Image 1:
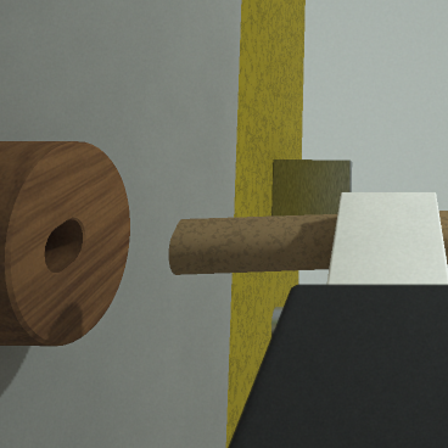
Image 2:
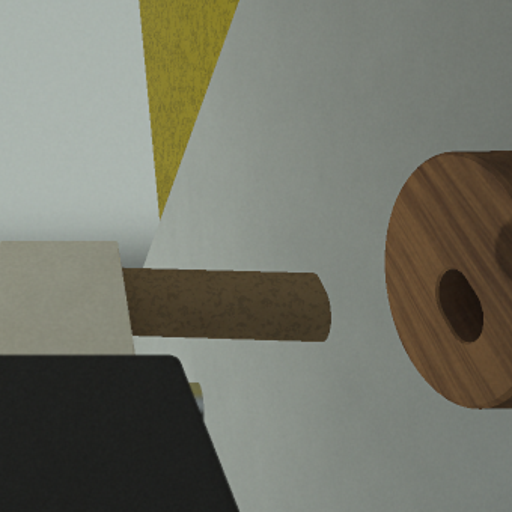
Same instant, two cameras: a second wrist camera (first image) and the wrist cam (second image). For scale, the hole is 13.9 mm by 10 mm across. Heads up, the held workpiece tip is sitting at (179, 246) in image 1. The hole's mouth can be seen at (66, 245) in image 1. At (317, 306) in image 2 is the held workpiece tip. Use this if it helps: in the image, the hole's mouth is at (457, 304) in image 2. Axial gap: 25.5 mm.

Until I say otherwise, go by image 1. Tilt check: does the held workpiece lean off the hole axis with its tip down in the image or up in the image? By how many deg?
2.5° down
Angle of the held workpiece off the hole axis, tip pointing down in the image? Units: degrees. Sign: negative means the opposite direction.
2.5
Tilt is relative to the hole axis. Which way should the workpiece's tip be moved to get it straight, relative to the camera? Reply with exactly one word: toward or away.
away
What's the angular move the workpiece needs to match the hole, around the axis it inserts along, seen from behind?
12.0 degrees clockwise
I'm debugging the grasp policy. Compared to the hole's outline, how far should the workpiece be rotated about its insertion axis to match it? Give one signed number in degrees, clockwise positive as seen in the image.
12.0°
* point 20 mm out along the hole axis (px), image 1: (155, 246)
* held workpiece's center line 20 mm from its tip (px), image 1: (269, 243)
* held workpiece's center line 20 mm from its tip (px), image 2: (205, 303)
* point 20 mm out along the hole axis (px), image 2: (348, 306)
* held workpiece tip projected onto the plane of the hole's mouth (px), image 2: (457, 304)
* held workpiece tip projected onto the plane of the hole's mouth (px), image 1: (66, 245)
